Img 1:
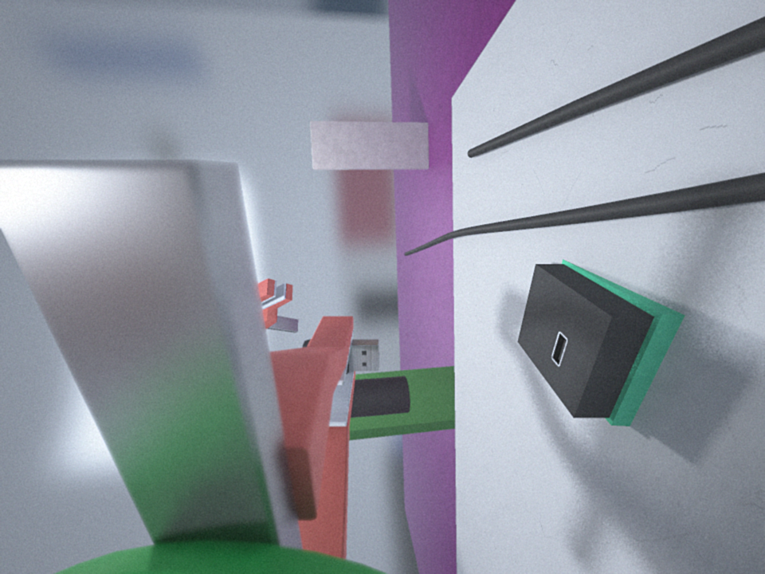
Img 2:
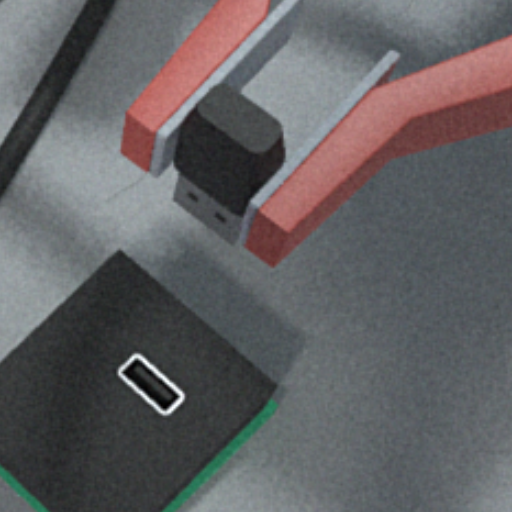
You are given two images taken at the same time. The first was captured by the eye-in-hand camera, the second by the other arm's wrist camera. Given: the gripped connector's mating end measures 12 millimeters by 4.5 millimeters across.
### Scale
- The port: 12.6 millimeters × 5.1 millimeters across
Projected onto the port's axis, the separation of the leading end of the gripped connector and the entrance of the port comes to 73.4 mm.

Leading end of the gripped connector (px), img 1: (379, 355)
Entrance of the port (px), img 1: (559, 349)
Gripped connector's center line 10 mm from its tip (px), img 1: (353, 355)
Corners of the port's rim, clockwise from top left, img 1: (559, 332), (567, 339), (558, 365), (552, 357)
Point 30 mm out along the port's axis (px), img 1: (485, 349)
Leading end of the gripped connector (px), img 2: (211, 213)
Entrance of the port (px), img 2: (150, 384)
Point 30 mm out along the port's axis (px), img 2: (165, 332)
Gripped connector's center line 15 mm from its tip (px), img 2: (224, 167)
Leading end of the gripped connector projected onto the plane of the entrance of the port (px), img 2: (164, 370)
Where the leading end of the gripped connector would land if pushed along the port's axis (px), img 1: (565, 355)
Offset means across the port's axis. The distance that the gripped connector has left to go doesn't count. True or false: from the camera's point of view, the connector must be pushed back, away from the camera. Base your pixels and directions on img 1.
True
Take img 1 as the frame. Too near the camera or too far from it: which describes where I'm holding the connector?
Too near the camera.
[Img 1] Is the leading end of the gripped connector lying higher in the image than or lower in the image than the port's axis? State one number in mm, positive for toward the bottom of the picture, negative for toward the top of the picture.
2.4
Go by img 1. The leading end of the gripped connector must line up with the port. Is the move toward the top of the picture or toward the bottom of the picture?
Up
